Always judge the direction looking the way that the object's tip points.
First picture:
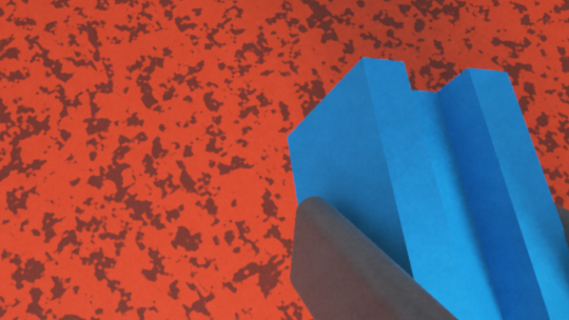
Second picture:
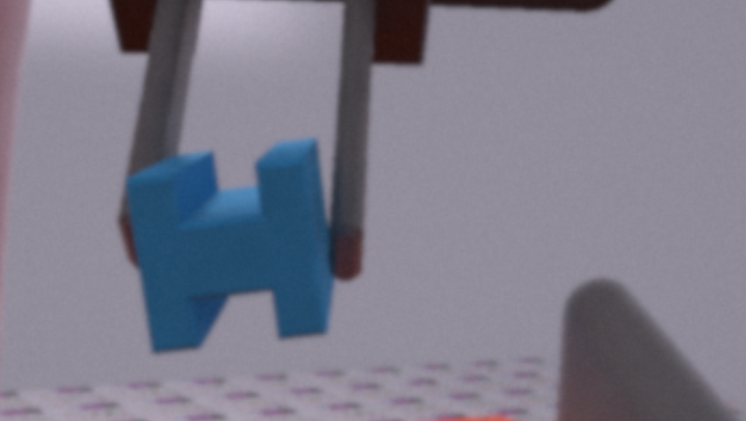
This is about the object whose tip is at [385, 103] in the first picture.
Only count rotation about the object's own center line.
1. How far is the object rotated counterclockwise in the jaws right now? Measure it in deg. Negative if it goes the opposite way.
-10

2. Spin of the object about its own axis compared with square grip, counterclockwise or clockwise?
clockwise
